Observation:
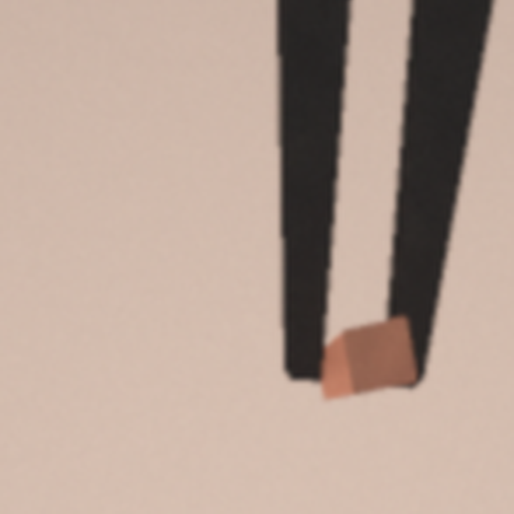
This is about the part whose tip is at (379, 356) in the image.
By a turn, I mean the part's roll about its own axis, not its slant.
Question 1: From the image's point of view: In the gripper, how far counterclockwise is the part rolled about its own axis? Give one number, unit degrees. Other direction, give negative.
16
